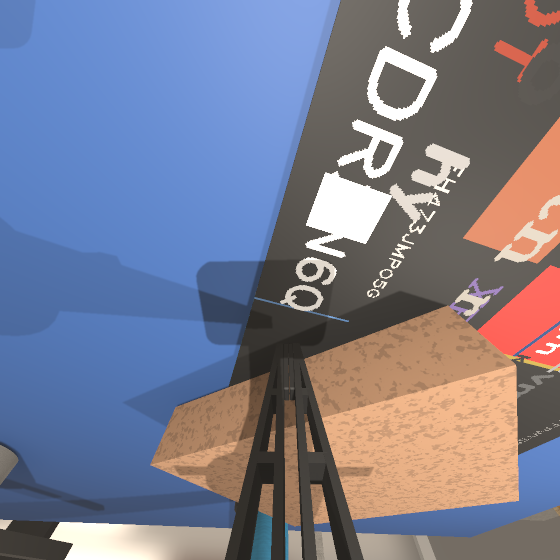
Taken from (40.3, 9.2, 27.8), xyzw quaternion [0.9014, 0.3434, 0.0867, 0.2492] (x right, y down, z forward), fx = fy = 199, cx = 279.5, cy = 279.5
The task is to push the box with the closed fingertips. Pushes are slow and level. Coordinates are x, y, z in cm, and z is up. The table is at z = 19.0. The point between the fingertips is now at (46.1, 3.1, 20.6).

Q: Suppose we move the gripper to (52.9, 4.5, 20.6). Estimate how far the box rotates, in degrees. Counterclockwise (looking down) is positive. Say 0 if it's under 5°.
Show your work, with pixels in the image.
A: The push goes from (288, 349) to (386, 388).
In the image, it goes mostly right.
The center of mass is at (345, 453).
The push's line passes above the center of mass.
Pushing right, above the center of mass, turns it clockwise.
Answer: -14

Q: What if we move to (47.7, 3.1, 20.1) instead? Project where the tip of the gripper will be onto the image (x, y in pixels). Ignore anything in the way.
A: (308, 354)

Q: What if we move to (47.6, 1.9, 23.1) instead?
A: (295, 420)

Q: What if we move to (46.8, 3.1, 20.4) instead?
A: (297, 352)

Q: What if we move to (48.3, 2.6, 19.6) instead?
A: (308, 355)

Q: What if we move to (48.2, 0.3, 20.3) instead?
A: (283, 382)
